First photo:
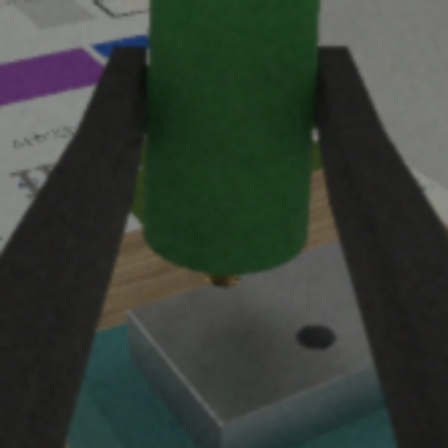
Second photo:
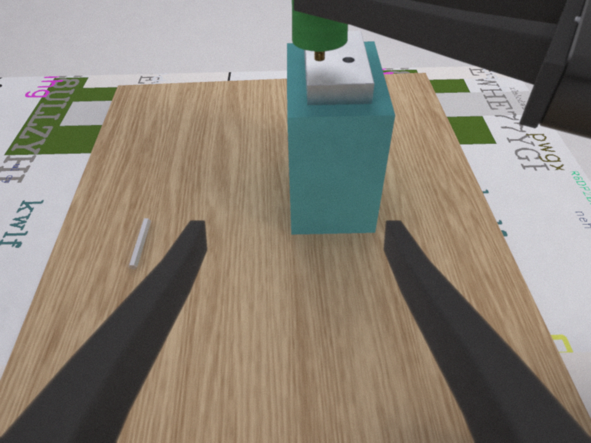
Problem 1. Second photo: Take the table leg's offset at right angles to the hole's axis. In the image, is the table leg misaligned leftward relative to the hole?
Yes
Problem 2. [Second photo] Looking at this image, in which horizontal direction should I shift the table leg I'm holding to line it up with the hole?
To the right.
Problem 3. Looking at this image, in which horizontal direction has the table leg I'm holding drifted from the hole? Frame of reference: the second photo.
To the left.
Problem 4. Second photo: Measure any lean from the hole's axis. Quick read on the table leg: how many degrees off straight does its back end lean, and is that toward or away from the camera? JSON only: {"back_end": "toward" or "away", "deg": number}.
{"back_end": "away", "deg": 3}
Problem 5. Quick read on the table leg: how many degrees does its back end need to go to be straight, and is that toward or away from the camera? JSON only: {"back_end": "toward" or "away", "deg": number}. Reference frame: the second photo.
{"back_end": "toward", "deg": 3}
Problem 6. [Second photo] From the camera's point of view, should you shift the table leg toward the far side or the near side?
The far side
